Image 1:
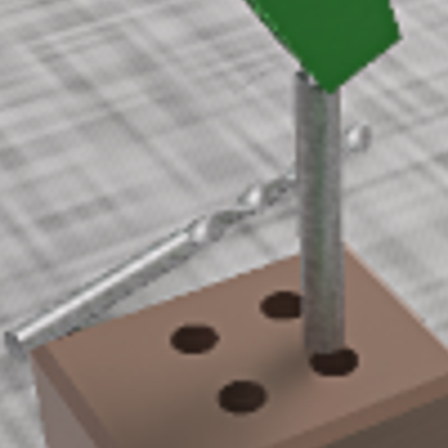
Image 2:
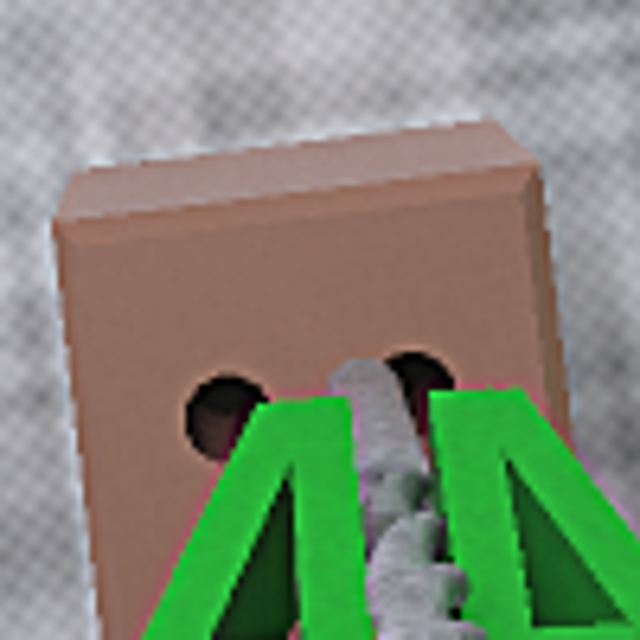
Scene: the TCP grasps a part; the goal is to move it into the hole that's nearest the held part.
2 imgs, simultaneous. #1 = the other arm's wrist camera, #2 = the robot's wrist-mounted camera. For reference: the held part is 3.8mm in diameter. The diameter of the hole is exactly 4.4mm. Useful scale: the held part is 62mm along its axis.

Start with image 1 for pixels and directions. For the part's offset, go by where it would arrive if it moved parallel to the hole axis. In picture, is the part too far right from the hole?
No
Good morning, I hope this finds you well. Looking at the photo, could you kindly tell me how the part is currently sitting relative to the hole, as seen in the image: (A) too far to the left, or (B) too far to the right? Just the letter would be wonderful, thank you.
A
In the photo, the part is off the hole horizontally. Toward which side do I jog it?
The right side
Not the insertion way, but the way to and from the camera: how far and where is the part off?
2 mm too far from the camera
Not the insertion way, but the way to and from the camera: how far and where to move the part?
2 mm closer to the camera
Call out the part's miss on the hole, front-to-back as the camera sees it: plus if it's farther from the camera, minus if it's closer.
+2 mm
